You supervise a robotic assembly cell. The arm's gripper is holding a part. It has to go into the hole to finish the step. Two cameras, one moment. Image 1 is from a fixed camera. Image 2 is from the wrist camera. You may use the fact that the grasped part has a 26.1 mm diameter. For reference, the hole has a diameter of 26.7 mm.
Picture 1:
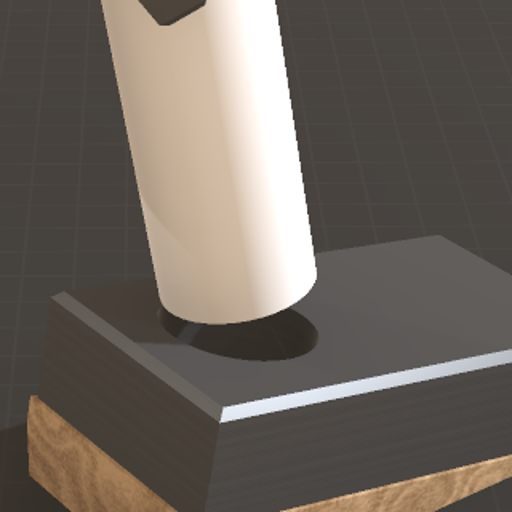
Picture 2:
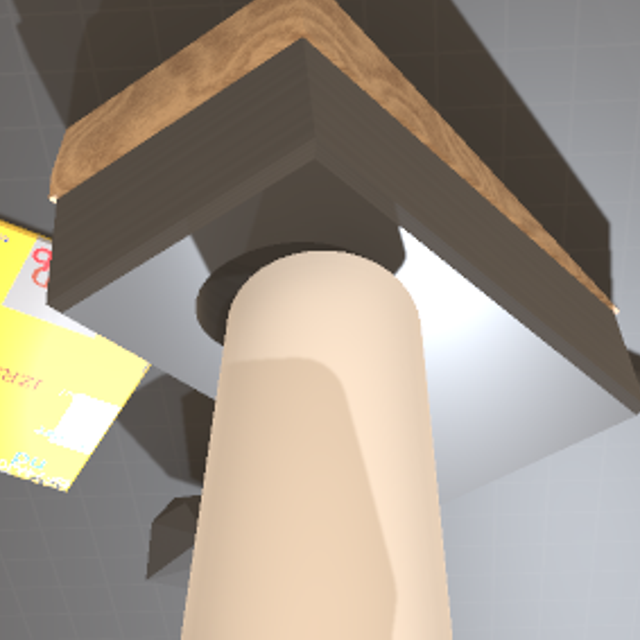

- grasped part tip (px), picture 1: [237, 282]
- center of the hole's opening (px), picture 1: [238, 324]
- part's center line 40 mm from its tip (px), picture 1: [198, 58]
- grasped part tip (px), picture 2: [324, 332]
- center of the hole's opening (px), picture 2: [292, 303]
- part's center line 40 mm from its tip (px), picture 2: [318, 583]
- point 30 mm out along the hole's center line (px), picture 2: [311, 515]
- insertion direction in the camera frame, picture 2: [-0.10, -0.65, 0.76]
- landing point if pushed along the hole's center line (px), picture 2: [320, 297]
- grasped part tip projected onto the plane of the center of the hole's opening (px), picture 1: [232, 314]
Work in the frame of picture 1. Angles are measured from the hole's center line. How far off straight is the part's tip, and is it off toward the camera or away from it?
7°, away from the camera
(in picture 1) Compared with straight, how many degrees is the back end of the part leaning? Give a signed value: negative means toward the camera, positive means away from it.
-7°
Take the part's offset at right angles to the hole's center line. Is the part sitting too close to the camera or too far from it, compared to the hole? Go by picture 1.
Too far
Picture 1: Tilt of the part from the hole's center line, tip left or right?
right
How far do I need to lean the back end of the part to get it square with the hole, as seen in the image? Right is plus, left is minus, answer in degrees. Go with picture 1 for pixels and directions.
17°
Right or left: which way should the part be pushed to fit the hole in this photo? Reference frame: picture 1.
It should be pushed to the right.
